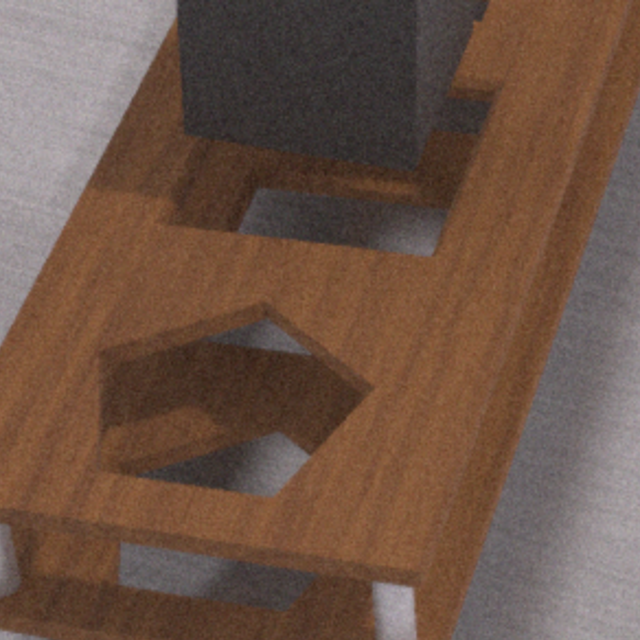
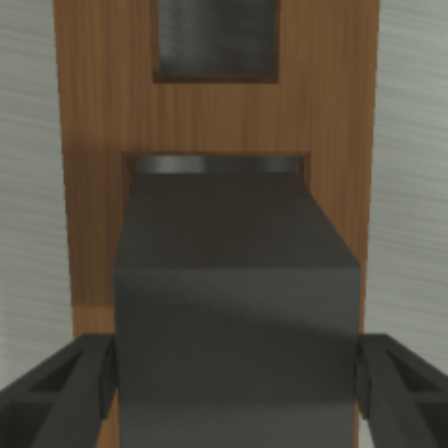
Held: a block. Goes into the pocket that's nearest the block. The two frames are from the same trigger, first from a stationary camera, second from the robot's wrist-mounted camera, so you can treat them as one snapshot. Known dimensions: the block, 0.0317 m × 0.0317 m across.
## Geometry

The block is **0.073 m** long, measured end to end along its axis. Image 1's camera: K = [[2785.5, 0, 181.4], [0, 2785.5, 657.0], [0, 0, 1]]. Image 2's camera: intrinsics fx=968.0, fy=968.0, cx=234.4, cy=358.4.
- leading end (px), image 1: (330, 84)
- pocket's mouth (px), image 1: (333, 151)
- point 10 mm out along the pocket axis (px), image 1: (328, 91)
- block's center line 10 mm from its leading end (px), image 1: (330, 22)
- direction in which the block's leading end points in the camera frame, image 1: [0.05, 0.67, 0.74]
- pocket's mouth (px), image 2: (216, 244)
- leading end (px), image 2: (215, 250)
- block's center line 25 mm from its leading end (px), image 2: (221, 284)
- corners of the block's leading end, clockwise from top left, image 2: (134, 172), (295, 171), (291, 323), (139, 326)
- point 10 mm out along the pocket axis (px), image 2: (215, 255)
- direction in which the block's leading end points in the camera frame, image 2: [-0.06, -0.35, 0.94]
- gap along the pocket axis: 10 mm
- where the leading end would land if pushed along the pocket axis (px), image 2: (216, 238)
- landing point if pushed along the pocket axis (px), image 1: (335, 145)
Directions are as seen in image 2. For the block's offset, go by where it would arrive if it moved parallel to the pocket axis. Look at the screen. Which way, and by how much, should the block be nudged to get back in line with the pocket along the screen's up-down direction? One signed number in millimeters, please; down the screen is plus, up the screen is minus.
+1 mm
